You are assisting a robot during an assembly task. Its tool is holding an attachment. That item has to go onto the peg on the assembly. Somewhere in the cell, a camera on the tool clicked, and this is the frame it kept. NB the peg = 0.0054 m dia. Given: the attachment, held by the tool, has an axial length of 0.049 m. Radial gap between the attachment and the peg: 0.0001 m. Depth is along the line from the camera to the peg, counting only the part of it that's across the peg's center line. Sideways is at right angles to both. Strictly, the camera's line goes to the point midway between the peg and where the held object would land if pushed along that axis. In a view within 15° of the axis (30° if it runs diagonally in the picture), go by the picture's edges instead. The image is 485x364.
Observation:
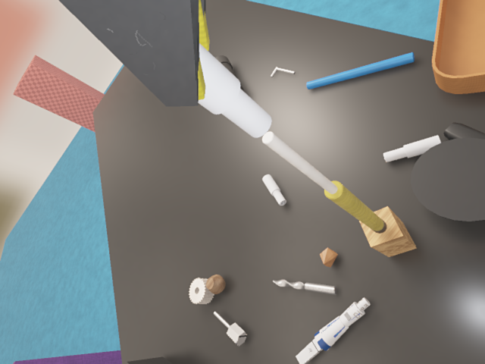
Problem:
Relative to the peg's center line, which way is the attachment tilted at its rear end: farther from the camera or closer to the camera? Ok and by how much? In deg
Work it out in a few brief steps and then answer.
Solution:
If it were straight, the attachment would be seen about 49° from end-on
It's seen about 49° from end-on
Its rear end leans 49 - 49 = 0°
Answer: 0°

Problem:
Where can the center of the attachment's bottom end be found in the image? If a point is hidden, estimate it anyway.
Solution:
(260, 125)

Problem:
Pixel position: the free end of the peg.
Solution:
(267, 137)

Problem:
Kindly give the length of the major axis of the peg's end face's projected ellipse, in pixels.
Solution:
14 px

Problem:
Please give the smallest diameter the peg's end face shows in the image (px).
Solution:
9 px

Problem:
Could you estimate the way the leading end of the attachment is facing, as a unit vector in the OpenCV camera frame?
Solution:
[0.63, 0.36, 0.69]

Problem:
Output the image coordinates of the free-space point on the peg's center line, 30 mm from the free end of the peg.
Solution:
(213, 94)

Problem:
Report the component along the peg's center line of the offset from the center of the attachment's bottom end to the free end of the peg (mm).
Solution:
7.3 mm

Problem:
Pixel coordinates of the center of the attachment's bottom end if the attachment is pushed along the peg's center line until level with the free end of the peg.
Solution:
(271, 134)

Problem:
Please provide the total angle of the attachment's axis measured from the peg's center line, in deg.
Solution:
0°
